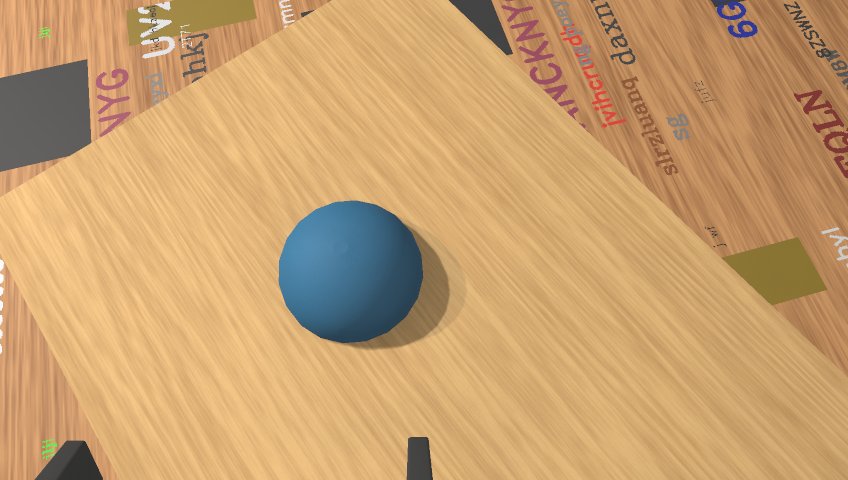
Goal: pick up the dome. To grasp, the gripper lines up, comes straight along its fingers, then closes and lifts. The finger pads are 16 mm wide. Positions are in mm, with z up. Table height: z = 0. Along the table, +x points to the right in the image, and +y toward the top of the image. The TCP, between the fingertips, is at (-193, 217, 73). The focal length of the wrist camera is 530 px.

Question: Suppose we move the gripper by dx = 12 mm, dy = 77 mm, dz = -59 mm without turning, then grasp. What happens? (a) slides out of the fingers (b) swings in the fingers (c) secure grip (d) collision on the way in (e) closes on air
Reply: c
